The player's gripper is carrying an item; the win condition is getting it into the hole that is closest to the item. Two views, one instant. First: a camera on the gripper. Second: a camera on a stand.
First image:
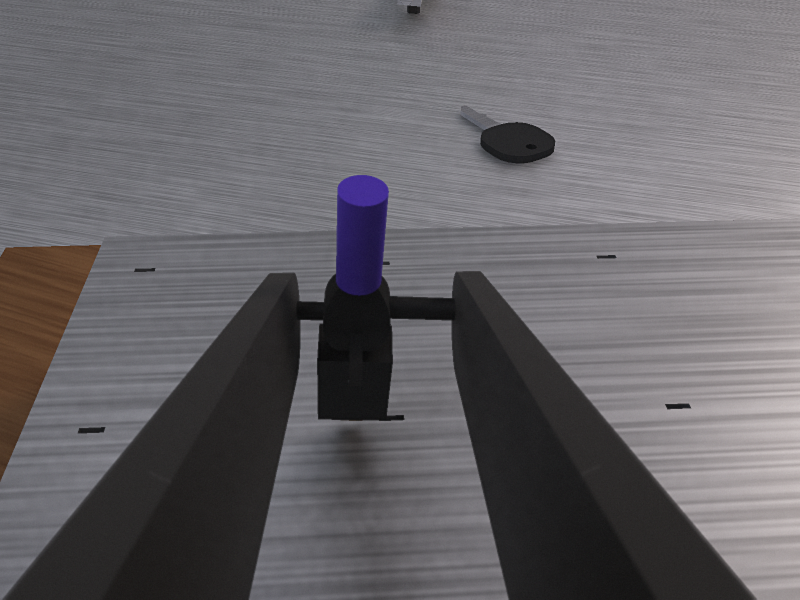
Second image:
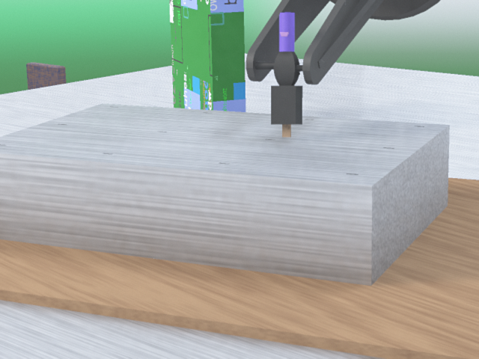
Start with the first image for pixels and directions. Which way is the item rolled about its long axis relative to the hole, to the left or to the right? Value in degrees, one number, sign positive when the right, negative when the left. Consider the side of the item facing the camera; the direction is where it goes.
-2
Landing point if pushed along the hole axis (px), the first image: [351, 424]

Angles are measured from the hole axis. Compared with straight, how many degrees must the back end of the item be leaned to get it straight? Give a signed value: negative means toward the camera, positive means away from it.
+10°

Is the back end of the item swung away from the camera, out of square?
No
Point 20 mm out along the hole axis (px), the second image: [269, 88]

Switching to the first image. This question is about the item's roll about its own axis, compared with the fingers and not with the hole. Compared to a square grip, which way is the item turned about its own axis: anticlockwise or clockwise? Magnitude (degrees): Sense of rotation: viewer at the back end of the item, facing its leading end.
0 degrees
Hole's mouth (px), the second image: [270, 139]
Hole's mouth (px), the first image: [391, 418]
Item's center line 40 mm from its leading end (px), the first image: [360, 240]
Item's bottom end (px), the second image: [286, 137]

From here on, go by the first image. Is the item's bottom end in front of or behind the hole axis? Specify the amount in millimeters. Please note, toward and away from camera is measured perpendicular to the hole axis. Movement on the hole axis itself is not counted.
In front, 1.1 mm
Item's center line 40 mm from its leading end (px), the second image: [287, 33]
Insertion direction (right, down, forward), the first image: [-0.01, 0.78, 0.63]

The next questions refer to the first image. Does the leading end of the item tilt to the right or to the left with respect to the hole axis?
Left
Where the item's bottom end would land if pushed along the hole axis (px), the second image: [286, 140]
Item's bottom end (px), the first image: [351, 419]
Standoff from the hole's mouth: 1.2 mm
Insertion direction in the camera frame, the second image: [0.02, 0.97, 0.24]
